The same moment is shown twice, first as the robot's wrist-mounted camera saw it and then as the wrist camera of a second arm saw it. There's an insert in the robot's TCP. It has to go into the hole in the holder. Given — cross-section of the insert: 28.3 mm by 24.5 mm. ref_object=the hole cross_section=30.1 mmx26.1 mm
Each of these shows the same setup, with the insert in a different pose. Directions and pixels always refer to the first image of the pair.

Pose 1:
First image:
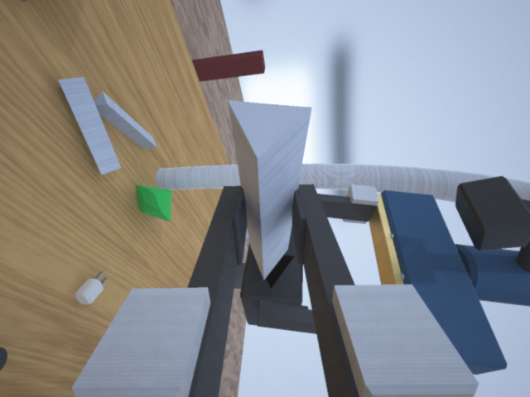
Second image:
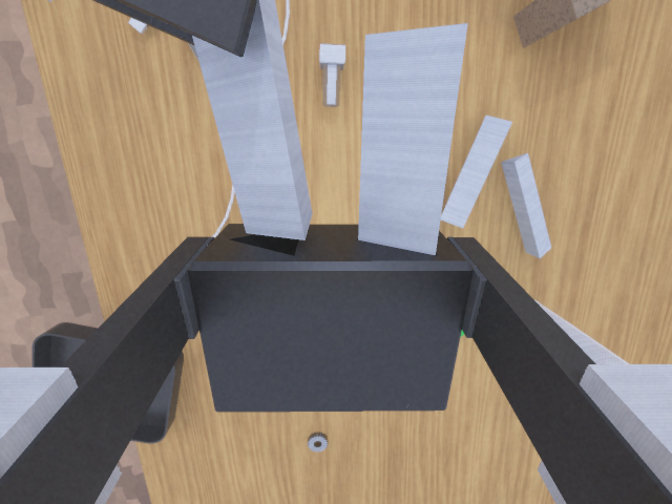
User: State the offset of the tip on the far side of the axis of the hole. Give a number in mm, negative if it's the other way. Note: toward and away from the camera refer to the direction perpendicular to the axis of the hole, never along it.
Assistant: 5
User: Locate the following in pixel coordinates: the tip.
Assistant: x=267, y=257
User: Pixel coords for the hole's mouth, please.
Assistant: x=273, y=265
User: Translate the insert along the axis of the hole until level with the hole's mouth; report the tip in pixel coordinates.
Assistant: x=267, y=259
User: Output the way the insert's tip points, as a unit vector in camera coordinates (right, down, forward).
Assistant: [0.01, 0.55, 0.84]

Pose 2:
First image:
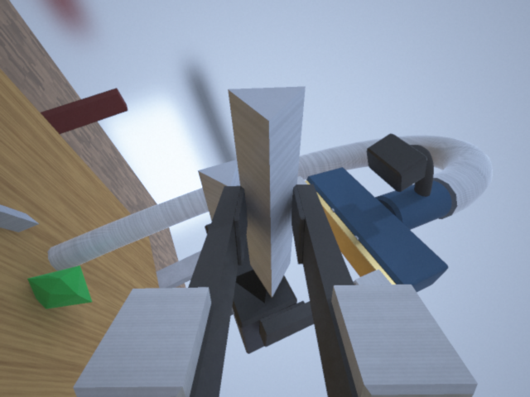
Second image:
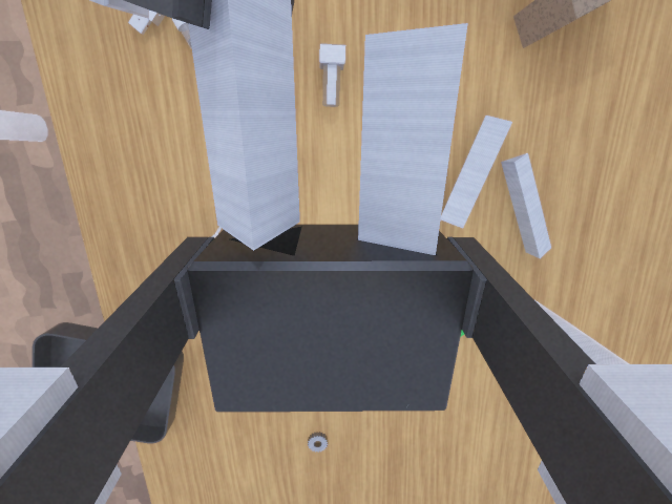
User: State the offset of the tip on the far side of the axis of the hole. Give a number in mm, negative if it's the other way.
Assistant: 0
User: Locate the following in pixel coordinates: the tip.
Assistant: x=270, y=274
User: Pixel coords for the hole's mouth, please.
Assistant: x=254, y=280
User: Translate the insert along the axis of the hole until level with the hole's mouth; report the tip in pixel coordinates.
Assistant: x=270, y=279
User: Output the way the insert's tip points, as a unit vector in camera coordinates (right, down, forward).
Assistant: [0.03, 0.70, 0.71]

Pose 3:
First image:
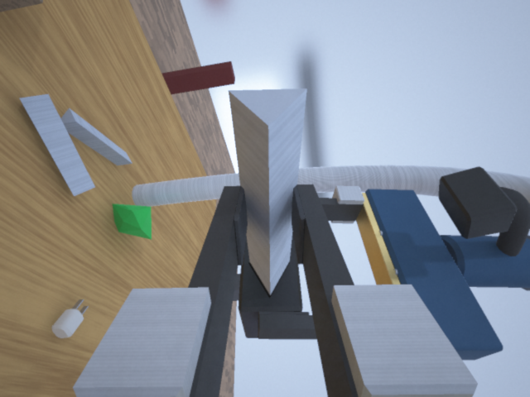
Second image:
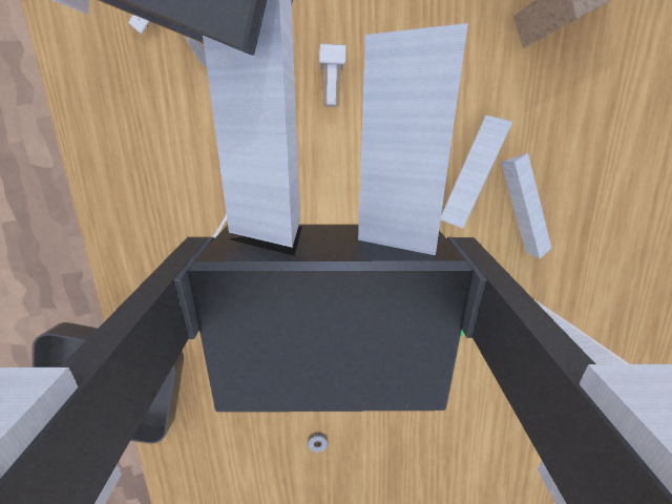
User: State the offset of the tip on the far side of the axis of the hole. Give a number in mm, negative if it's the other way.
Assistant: 0
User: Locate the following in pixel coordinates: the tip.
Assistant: x=269, y=271
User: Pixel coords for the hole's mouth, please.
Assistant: x=269, y=273
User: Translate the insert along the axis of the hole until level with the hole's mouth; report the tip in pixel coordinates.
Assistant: x=269, y=273
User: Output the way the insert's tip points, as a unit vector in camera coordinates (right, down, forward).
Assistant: [0.02, 0.68, 0.73]

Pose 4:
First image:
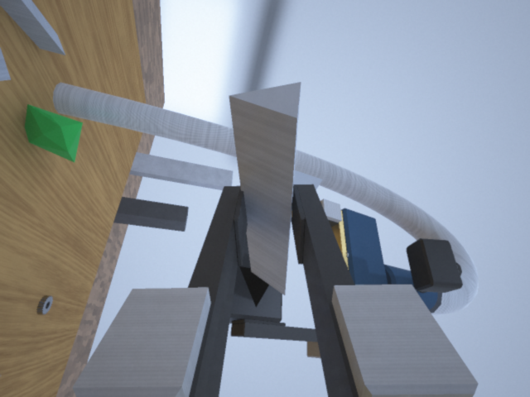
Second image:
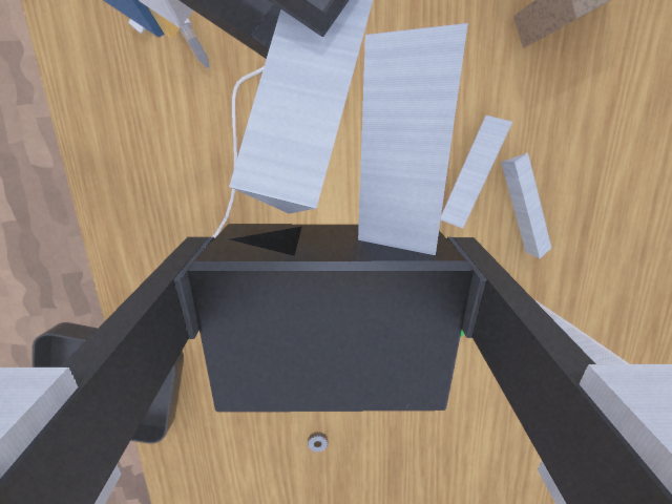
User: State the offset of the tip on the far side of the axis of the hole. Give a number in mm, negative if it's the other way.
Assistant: 7
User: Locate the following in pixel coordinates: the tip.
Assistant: x=274, y=274
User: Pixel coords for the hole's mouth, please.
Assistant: x=257, y=281
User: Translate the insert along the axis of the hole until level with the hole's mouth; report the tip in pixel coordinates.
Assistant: x=265, y=278
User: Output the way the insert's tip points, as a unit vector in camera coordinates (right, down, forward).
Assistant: [0.03, 0.70, 0.71]

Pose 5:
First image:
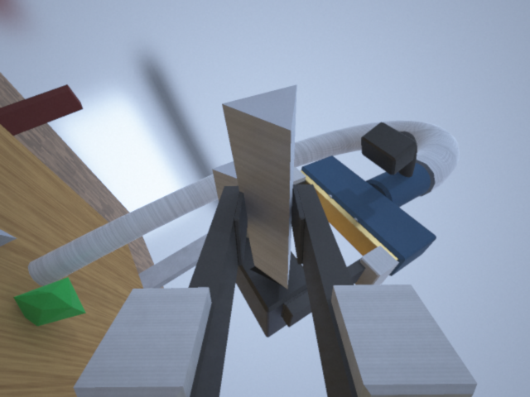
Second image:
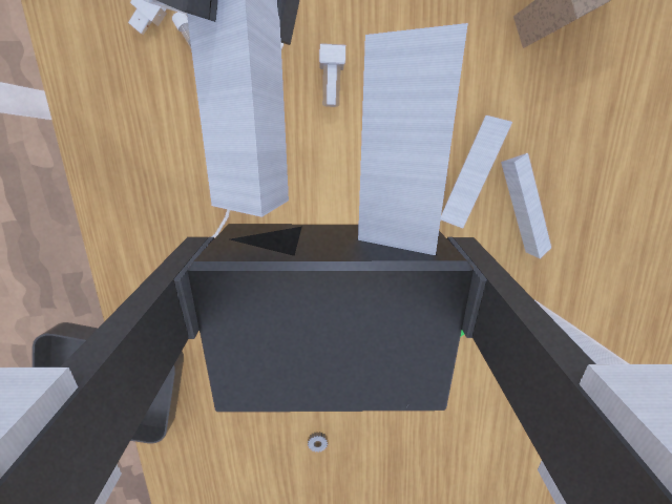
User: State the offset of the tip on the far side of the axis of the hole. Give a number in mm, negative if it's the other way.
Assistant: -5
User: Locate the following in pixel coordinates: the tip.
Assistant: x=277, y=267
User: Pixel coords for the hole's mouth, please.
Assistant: x=272, y=268
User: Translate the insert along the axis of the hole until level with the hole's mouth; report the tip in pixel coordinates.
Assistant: x=277, y=275
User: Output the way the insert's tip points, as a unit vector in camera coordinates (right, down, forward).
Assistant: [0.06, 0.65, 0.76]
